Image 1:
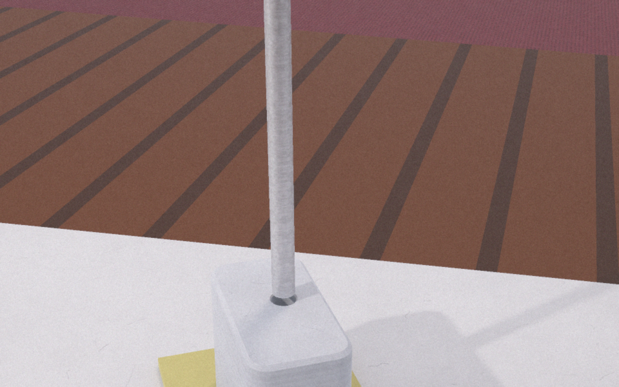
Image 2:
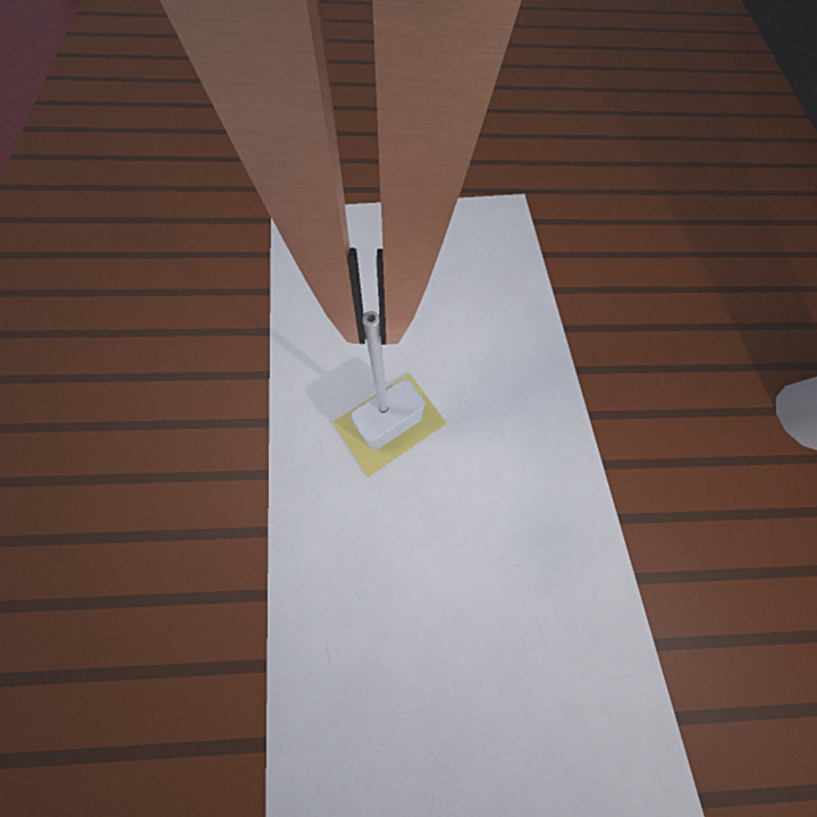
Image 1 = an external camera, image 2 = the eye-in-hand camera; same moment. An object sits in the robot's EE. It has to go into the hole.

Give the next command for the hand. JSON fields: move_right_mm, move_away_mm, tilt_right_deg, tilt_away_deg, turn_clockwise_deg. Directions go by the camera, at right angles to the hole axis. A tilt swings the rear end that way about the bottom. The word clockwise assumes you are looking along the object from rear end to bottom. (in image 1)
{"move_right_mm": 0.0, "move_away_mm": 0.0, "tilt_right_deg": 1, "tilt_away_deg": 0, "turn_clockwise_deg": 0}
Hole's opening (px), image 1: (283, 298)
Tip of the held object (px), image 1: (283, 291)
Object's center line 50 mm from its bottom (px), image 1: (280, 133)
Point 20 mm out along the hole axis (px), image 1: (283, 238)
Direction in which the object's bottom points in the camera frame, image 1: [0.01, 0.90, 0.44]
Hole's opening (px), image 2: (383, 408)
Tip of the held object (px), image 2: (383, 407)
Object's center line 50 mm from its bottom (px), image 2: (380, 384)
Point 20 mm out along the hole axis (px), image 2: (382, 400)
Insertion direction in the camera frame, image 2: [-0.03, 0.27, 0.96]
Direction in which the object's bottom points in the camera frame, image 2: [-0.04, 0.26, 0.96]
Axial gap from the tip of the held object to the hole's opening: 2 mm
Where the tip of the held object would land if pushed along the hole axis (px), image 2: (383, 408)
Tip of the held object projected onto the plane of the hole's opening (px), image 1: (283, 298)

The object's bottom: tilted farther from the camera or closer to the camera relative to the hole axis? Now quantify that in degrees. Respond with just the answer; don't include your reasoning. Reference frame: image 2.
Farther, 1 degree

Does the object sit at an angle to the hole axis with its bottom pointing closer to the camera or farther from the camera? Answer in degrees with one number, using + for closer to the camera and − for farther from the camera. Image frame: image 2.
-1
